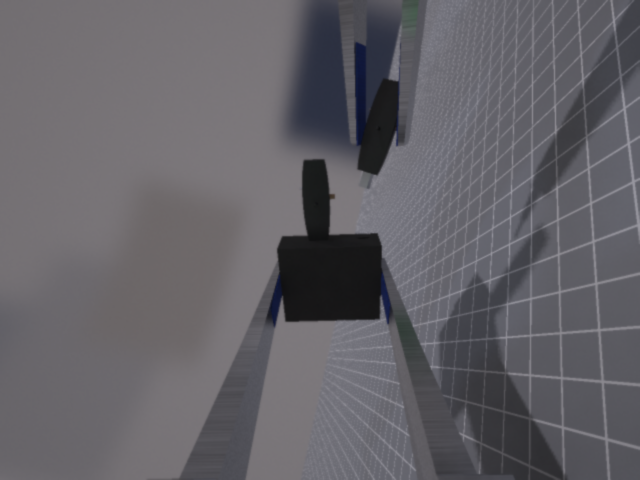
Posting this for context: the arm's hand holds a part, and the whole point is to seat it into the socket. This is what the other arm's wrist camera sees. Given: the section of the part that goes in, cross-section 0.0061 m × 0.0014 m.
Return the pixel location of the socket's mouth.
(362, 238)

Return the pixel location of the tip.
(363, 187)

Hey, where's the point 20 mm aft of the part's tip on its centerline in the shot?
(375, 144)

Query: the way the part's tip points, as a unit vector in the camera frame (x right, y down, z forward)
[-0.26, 0.91, 0.31]

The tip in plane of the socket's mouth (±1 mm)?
no

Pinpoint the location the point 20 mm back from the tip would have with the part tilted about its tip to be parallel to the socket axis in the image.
(363, 143)

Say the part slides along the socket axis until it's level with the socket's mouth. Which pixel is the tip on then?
(362, 238)

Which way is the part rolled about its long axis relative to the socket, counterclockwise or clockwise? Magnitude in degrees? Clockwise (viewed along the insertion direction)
Hard to tell from this view: somewhere between 28 degrees clockwise and 8 degrees counterclockwise. A closer look or another angle would help.

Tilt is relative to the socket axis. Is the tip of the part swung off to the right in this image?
No.

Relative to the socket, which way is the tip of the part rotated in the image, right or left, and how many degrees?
Left, 17 degrees

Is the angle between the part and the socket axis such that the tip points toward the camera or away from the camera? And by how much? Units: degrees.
6 degrees toward

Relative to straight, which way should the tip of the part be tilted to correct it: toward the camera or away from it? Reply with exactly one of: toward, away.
away
